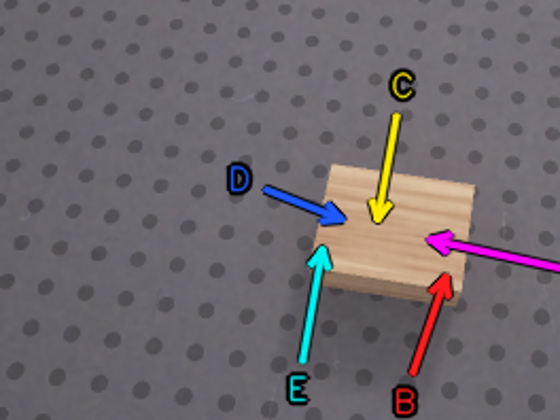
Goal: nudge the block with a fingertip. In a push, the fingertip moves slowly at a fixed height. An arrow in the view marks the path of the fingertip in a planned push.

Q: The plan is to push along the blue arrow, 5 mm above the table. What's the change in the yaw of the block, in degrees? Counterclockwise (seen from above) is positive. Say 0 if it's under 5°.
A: 0

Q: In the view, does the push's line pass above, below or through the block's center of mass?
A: Through it

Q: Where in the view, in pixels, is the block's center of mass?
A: [394, 235]

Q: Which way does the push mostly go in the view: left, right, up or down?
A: right

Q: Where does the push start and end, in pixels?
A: From [266, 189] to [341, 219]
